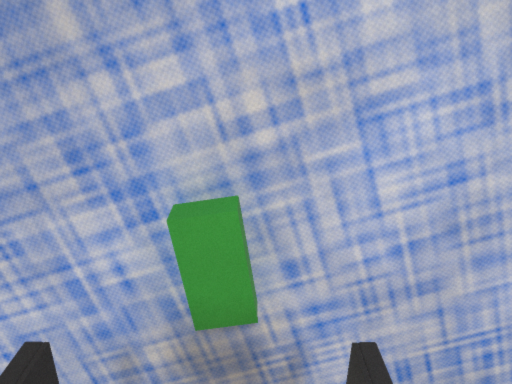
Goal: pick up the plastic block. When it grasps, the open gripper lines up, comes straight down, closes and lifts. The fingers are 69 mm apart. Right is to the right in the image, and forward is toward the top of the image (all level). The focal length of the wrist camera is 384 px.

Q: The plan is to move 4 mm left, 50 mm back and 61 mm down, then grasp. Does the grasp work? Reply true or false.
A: false

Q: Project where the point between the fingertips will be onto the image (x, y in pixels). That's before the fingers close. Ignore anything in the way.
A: (216, 346)
